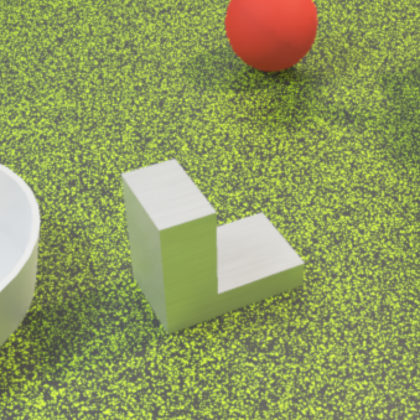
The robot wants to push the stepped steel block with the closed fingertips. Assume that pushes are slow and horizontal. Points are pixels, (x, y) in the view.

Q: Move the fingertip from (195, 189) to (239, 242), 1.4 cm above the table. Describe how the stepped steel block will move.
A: It slides, and turns clockwise by about 25° (seen from above).
